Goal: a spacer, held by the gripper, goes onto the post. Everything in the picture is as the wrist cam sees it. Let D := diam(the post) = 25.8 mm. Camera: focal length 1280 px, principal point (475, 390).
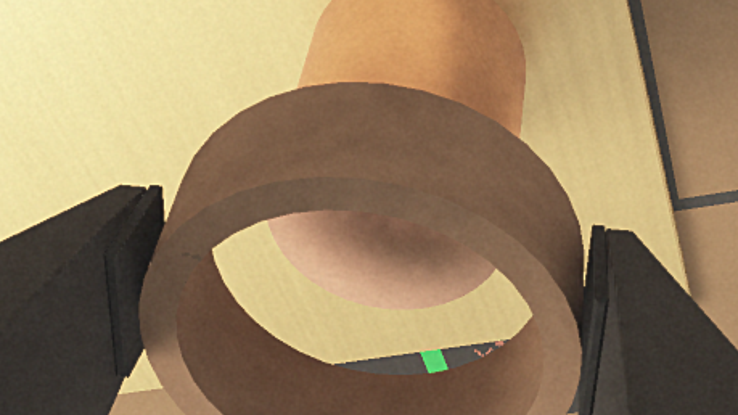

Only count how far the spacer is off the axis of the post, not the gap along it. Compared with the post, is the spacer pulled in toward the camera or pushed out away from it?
Pulled in
